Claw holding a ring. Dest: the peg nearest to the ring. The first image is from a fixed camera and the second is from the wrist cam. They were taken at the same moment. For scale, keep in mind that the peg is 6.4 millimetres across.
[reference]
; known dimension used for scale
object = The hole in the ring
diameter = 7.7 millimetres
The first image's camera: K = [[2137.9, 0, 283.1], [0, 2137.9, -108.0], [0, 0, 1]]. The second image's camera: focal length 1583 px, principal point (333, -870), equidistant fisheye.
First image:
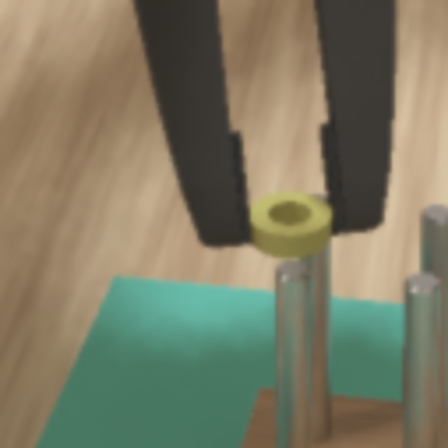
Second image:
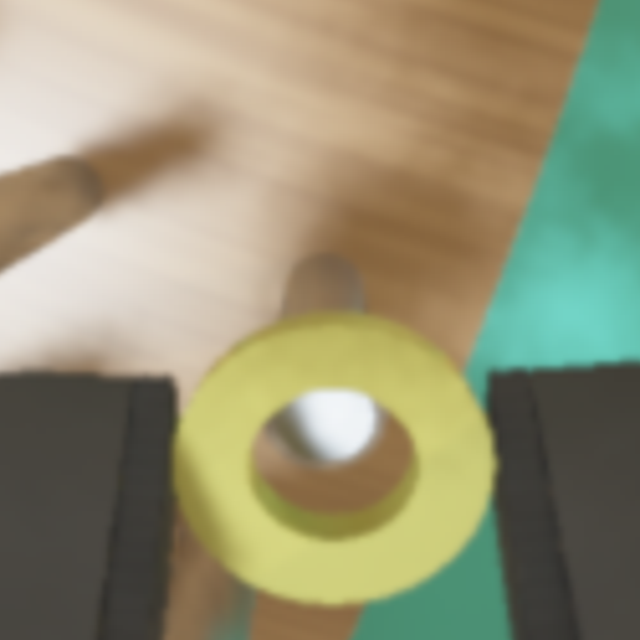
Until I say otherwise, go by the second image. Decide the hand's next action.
It's lined up and straight, so push it straight on.
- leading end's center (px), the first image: (289, 237)
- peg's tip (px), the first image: (292, 268)
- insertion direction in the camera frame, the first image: [0.01, 0.92, 0.39]
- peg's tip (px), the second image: (323, 417)
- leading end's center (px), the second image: (333, 444)
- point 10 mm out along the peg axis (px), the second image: (323, 461)
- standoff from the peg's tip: 6 mm
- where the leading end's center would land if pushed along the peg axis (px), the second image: (332, 418)
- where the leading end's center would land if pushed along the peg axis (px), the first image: (290, 268)
